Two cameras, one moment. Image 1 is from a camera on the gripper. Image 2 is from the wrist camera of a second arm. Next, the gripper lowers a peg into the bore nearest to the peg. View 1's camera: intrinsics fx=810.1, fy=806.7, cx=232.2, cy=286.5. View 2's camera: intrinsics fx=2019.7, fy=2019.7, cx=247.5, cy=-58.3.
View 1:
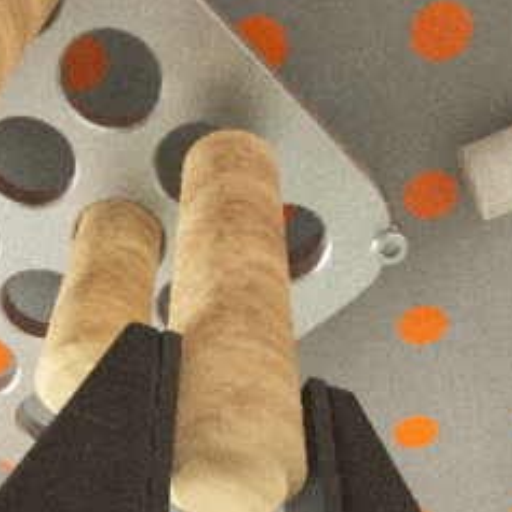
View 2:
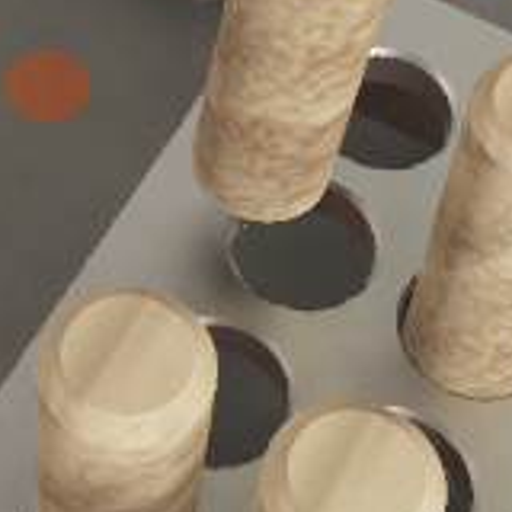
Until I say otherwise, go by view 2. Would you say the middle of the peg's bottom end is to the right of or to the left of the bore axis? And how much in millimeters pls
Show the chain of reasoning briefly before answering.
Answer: Leading end at x=258, y=172, bore at x=303, y=241
Gap along the axis ≈ 8.6 mm
Pushed straight in, it lands at x=251, y=214
Its miss has a component of 56.1 px left
Scale that way ≈ 8.95 px/mm
Offset = 56.1 / 8.95 = 6.3 mm
Final answer: 6.3 mm left
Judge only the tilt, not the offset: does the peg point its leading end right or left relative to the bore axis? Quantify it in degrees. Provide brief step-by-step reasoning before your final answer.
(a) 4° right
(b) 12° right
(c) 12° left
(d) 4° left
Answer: Leading end at x=258, y=172
20 mm back along its center line: x=288, y=62
If it were straight, that would be at x=275, y=63
The difference has a component of 12.5 px right
At about 9.86 px/mm, that's 12.5 / 9.86 = 1.3 mm
Its rear end leans asin(1.3 / 20) = 4° that way, so its leading end points left
Final answer: d
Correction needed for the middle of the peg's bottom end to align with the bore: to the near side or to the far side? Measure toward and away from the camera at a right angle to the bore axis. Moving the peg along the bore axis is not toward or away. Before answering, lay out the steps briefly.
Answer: View 2: leading end at x=258, y=172, bore at x=303, y=241
View 1: leading end at x=231, y=166, bore at x=202, y=169
Let g be the gap along the axis, d the offset away from view 2's camera, and s the offset to the right in view 2
s ≈ -6.3 mm
In view 2 it looks 6.3 mm out along the axis: 0.53 g + 0.85 d + 0.02 s = 6.3
In view 1 it looks 4.6 mm across the axis (right is positive): 0.91 d - 0.42 s = 4.6
Solving: g = 8.7 mm, d = 2.1 mm
Final answer: Near side
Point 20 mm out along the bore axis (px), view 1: x=199, y=226
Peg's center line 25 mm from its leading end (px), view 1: x=231, y=256
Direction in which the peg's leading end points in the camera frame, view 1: [0.00, -0.61, 0.79]
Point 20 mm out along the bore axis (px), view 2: x=323, y=139
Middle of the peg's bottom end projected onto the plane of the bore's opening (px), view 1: x=230, y=145
